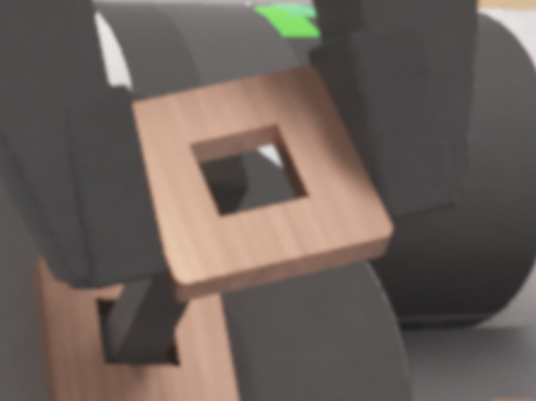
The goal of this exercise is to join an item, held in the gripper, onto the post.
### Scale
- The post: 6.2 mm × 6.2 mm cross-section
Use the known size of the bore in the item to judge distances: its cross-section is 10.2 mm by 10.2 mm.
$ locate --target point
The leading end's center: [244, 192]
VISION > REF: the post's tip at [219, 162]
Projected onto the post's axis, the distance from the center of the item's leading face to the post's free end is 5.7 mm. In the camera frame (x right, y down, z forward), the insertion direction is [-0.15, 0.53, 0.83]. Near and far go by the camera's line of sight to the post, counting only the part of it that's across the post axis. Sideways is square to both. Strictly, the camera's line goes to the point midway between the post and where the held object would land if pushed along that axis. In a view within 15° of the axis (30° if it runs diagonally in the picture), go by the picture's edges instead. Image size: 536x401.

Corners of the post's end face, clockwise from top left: [194, 142], [238, 144], [246, 181], [200, 179]
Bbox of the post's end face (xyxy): [194, 142, 246, 181]
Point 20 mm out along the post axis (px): [275, 46]
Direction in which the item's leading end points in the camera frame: [0.03, 0.52, 0.85]
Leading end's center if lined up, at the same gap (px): [235, 131]
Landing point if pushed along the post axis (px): [228, 222]
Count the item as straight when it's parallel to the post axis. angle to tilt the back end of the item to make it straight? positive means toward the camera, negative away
-6°
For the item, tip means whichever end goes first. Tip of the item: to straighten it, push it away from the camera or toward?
Toward
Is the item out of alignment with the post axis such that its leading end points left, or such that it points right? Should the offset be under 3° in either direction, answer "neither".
Right
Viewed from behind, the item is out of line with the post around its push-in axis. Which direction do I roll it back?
Clockwise
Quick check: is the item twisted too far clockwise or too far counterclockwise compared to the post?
counterclockwise
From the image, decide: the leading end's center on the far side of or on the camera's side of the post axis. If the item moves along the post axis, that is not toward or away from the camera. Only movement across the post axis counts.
Camera's side
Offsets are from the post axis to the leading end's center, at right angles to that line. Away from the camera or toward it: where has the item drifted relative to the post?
Toward it
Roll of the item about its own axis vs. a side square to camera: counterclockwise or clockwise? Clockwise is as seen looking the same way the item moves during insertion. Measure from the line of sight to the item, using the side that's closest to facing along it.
Counterclockwise
